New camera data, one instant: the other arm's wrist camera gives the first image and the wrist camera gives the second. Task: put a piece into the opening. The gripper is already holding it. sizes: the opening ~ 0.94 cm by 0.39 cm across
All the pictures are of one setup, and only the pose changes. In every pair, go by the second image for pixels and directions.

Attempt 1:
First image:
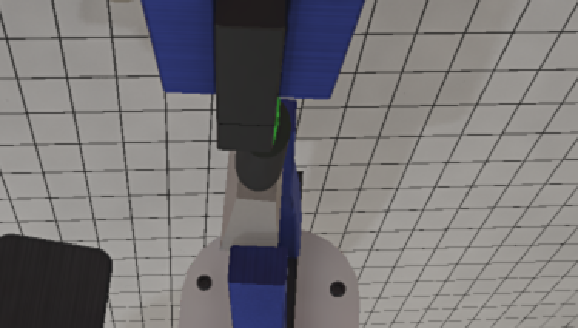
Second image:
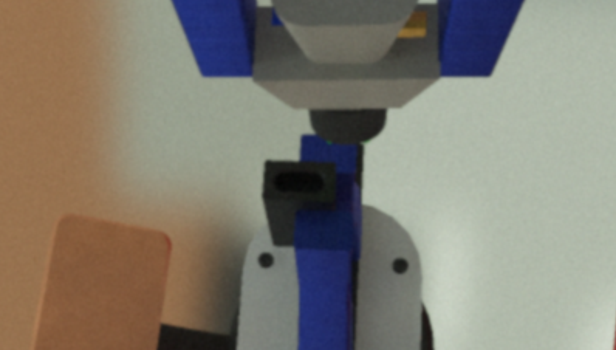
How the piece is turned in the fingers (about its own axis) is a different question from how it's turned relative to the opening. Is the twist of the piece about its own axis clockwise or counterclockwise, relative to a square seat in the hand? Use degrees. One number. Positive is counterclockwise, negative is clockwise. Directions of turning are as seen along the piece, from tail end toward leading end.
0

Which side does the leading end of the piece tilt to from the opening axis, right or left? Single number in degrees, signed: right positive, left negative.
2

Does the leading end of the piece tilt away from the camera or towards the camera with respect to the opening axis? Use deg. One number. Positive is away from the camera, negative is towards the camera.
3

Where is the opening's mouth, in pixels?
(299, 180)

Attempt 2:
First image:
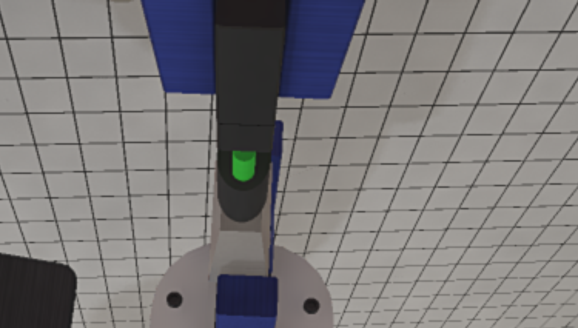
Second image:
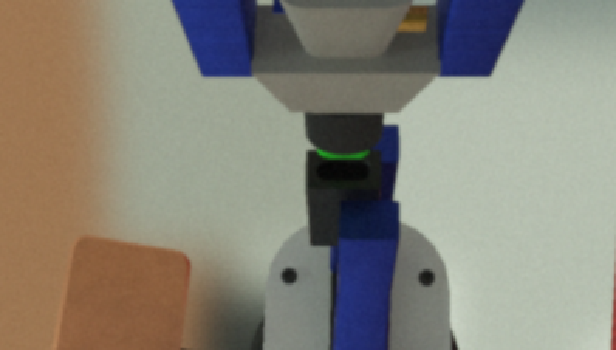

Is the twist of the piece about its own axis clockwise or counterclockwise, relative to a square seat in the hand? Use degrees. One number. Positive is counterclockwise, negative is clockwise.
0

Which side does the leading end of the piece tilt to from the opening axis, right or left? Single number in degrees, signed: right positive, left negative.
0

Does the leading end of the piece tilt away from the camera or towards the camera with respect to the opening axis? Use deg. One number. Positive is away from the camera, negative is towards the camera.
0

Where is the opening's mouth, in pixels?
(343, 169)
